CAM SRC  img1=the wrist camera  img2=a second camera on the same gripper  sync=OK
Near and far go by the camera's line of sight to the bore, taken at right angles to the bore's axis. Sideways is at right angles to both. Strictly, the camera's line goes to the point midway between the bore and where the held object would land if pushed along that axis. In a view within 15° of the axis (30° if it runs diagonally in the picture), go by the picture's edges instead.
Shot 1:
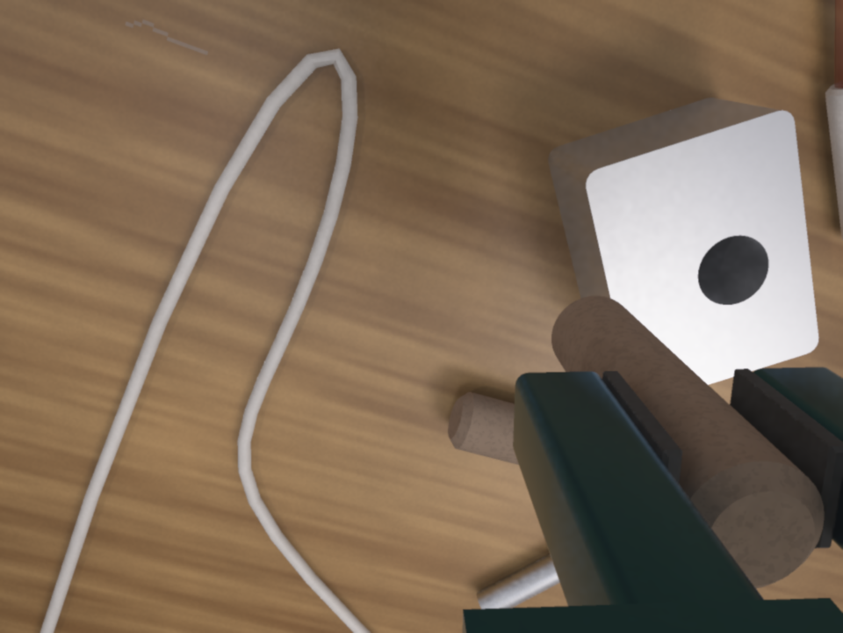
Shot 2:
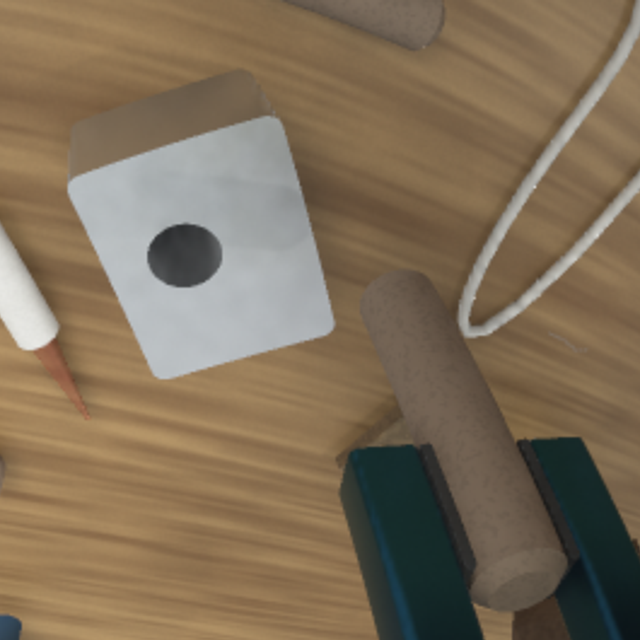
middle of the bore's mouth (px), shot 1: (733, 270)
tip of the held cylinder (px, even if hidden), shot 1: (589, 332)
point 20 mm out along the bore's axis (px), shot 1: (787, 305)
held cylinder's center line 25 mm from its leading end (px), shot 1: (636, 388)
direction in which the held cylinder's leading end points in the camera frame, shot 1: [-0.04, -0.29, 0.95]
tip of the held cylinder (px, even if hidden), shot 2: (394, 294)
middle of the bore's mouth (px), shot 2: (185, 256)
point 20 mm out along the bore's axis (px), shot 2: (195, 313)
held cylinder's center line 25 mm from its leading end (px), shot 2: (442, 393)
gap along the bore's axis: 20.5 mm
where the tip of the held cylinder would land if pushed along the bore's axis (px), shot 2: (363, 237)
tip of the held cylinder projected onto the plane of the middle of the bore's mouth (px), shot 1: (559, 293)
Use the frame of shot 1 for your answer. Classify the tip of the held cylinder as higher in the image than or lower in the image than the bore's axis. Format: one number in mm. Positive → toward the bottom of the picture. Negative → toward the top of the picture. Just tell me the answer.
3.7
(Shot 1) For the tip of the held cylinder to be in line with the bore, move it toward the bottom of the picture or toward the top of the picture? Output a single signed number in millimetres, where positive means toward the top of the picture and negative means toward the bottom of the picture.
3.7
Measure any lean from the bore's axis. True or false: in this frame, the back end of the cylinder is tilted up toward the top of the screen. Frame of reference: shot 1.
True
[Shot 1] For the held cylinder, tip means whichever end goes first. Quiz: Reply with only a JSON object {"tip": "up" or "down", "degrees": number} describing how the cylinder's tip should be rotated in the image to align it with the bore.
{"tip": "up", "degrees": 4}
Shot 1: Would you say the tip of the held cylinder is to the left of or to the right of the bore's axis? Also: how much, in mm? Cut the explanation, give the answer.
35.1 mm left
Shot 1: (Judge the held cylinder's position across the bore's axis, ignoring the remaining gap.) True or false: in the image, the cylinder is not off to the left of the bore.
False
